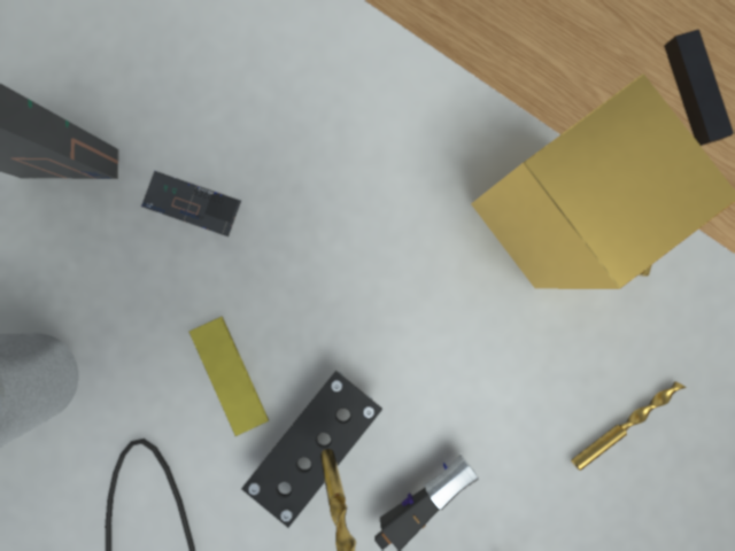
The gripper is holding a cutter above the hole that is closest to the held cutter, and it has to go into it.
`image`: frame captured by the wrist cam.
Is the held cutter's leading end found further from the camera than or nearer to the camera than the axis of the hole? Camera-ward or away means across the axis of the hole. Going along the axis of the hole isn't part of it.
nearer

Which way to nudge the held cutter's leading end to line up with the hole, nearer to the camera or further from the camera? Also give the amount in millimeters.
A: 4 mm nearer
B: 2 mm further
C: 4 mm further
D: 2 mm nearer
B

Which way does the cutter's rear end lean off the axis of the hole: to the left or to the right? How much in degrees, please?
right, 13°

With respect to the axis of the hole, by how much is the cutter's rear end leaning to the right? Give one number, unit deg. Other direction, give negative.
+13

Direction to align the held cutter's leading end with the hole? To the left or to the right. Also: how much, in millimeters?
left, 4 mm

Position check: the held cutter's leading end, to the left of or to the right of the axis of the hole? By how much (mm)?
right, 4 mm
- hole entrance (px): (323, 440)
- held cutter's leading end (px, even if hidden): (327, 454)
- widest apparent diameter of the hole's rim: 14 px
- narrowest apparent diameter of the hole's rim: 14 px
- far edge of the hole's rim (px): (321, 447)
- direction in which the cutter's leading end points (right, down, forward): [-0.22, -0.02, 0.97]
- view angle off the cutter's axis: 29°
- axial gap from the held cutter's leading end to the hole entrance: 18 mm
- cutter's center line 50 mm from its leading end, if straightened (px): (311, 523)
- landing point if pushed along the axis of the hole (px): (331, 438)
